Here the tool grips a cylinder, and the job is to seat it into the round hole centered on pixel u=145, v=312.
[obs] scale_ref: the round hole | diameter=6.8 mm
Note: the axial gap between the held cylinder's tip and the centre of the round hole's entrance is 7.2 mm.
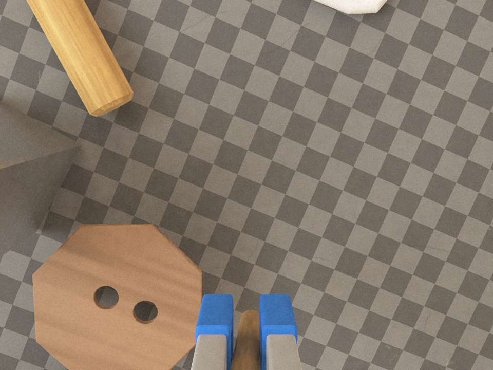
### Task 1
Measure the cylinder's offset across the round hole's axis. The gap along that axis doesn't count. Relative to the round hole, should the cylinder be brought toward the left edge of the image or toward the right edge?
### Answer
It should be brought toward the left edge.
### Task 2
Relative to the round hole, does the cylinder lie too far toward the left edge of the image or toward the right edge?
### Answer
It lies too far toward the right edge.
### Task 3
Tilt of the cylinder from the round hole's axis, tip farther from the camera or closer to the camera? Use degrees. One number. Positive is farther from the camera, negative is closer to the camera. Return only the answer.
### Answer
10
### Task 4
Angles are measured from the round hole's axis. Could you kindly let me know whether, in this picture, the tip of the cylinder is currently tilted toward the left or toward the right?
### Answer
The tip is tilted toward the right.
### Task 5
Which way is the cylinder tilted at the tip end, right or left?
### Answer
Right
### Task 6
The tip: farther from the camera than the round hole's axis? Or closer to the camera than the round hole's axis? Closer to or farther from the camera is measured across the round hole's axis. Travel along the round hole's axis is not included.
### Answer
Closer
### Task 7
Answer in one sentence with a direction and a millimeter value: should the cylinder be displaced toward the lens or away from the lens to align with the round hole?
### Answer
It should be displaced 3 mm away from the lens.
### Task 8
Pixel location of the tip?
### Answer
(250, 320)
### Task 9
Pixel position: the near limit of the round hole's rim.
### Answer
(146, 300)
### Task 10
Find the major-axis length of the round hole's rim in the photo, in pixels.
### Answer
25
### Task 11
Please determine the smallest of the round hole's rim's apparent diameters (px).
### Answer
23
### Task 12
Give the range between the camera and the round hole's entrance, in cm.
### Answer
16.0 cm
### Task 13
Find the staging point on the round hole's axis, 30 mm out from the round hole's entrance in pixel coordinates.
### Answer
(128, 361)
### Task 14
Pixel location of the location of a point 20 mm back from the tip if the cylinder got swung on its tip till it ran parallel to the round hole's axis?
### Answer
(256, 353)
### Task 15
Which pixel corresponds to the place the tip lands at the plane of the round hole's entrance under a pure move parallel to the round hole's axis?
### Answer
(249, 310)
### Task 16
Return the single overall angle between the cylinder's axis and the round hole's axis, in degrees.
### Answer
12
